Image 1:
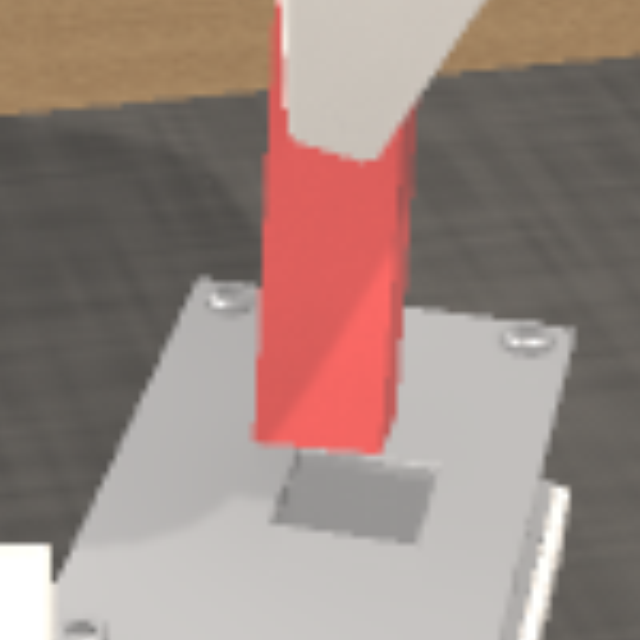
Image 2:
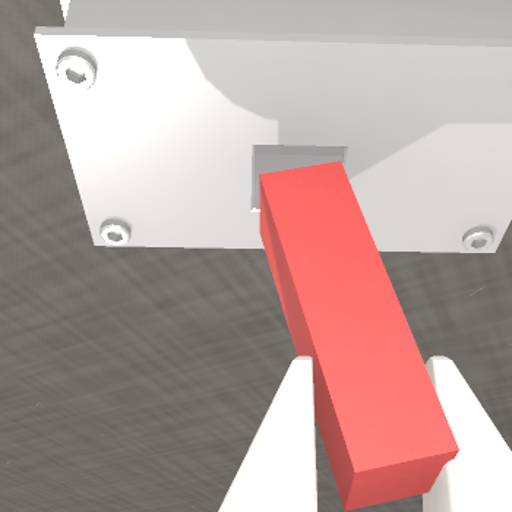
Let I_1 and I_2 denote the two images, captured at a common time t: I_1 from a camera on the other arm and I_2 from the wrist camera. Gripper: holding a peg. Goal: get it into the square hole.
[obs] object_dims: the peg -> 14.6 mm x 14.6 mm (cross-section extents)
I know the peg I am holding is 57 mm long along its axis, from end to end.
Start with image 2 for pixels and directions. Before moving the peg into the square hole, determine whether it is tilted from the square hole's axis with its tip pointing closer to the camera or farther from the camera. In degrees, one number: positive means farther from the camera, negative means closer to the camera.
1
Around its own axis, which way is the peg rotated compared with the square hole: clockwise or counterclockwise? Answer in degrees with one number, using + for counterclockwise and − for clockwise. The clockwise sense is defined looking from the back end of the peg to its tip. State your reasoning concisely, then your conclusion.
Across its tip, its midline runs from [259, 205] to [337, 192]
Matched to the square hole, that would run from [259, 204] to [337, 193]
So it's rolled about 2° counterclockwise
Answer: 2
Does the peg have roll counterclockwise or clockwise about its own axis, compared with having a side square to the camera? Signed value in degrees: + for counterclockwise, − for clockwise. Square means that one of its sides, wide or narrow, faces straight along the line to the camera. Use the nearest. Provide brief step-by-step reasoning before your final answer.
Across its tip, its midline runs from [259, 205] to [337, 192]
Square to the camera, that would run from [261, 213] to [336, 183]
So it's rolled about 16° clockwise
Answer: -16
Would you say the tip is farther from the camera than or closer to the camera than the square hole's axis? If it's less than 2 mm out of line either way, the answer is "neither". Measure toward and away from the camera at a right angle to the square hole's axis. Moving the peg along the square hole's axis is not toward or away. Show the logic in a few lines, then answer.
Image 2: tip at [298, 198], square hole at [296, 181]
Image 1: tip at [325, 428], square hole at [356, 493]
Let g be the gap along the axis, d the offset away from image 2's camera, and s the offset to the right in image 2
s ≈ 0.2 mm
In image 2 it looks 3.1 mm out along the axis: 0.71 g + 0.7 d = 3.1
In image 1 it looks -4.1 mm across the axis (right is positive): 1.0 d + 0.04 s = -4.1
Solving: g = 8.4 mm, d = -4.1 mm
Answer: closer
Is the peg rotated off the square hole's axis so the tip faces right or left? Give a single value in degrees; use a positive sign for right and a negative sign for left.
-13
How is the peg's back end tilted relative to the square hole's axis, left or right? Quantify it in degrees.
13° right
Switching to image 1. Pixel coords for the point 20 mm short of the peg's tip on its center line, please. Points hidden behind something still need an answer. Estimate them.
[335, 261]
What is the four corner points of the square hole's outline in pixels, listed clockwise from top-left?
[300, 447], [437, 466], [414, 543], [272, 521]
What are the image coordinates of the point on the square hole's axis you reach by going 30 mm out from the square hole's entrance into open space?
[373, 269]
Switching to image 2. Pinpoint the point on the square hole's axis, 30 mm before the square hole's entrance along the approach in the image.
[300, 309]
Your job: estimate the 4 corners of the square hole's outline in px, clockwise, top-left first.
[254, 146], [345, 148], [334, 212], [253, 210]
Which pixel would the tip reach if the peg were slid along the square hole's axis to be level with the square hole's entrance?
[297, 165]
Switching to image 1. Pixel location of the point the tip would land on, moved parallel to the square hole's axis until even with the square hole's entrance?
[321, 489]
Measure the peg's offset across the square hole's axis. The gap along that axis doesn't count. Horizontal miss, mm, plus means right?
-4.1 mm
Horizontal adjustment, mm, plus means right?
4.1 mm
